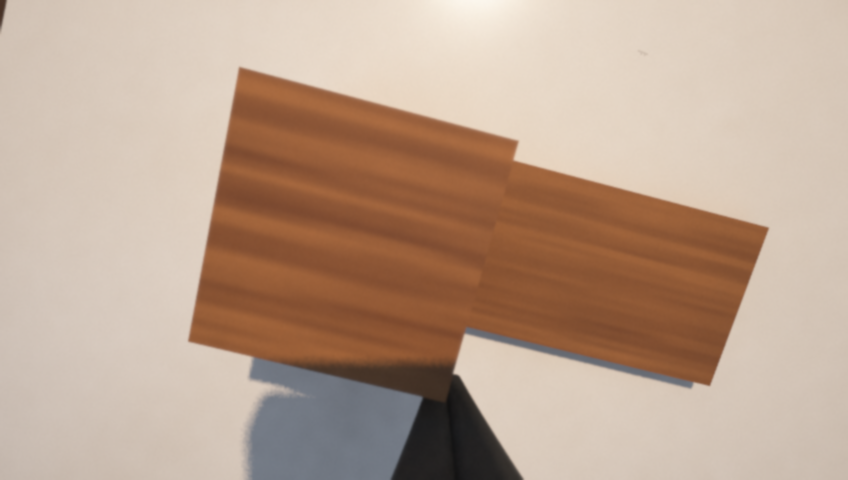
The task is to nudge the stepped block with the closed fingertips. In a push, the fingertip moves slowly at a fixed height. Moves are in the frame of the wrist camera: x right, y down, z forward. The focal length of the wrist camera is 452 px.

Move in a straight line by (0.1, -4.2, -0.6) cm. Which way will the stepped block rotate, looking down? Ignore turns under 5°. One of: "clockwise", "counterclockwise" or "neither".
counterclockwise

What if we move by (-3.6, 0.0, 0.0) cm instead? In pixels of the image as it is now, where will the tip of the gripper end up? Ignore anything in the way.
(320, 395)

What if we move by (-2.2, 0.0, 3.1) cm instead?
(379, 364)
